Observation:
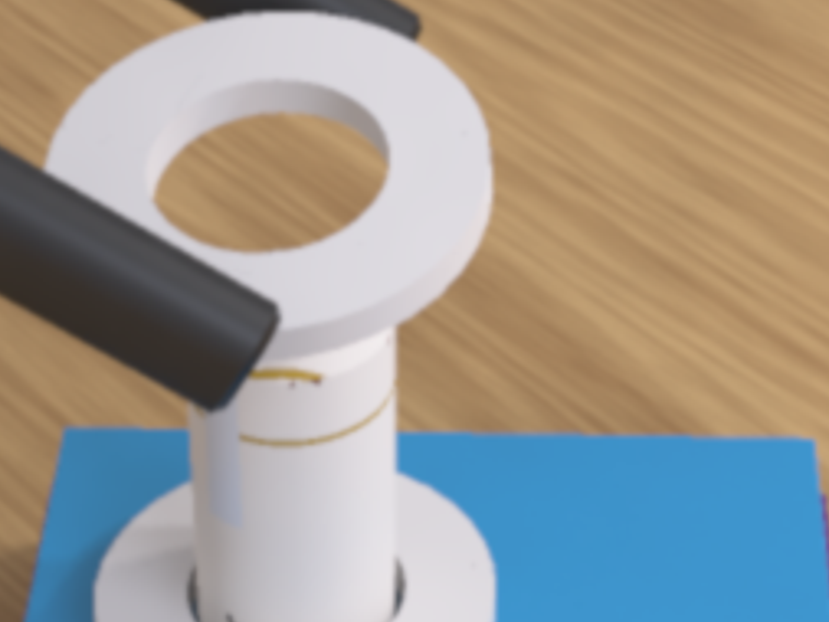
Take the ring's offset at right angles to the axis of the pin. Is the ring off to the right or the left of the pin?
It's off to the left.

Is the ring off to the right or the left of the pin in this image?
The left

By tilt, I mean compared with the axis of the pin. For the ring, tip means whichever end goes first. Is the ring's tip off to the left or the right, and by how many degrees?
The right, 4°

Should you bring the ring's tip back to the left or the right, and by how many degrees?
The left, 4°

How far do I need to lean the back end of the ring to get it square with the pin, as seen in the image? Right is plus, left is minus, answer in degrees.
4°

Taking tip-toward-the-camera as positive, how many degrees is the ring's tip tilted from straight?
-11 degrees

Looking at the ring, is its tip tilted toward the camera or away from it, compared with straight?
away
